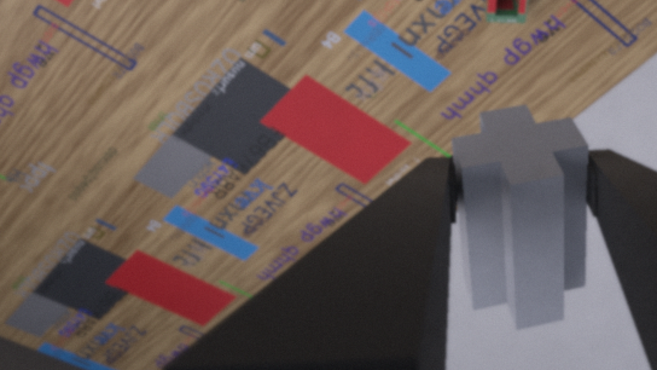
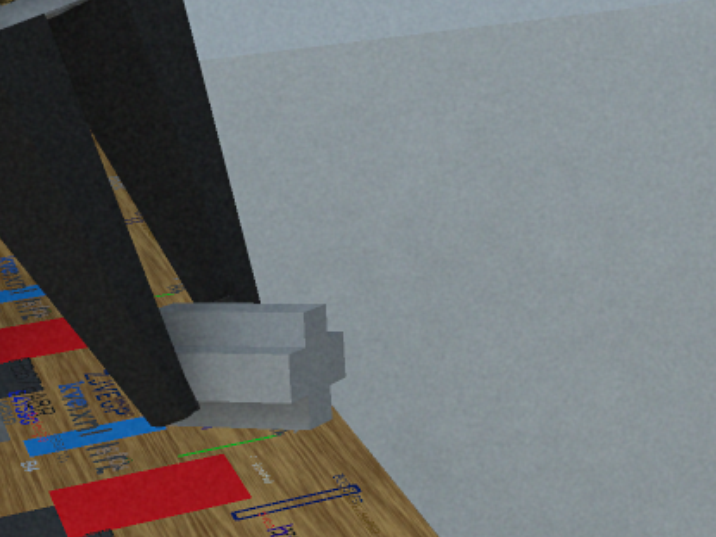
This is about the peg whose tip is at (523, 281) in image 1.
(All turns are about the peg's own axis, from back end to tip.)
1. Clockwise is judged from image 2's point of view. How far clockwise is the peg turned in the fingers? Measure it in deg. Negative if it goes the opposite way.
11.2

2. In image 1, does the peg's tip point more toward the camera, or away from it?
Away

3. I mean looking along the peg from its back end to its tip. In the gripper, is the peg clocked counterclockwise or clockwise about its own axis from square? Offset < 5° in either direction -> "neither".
Counterclockwise
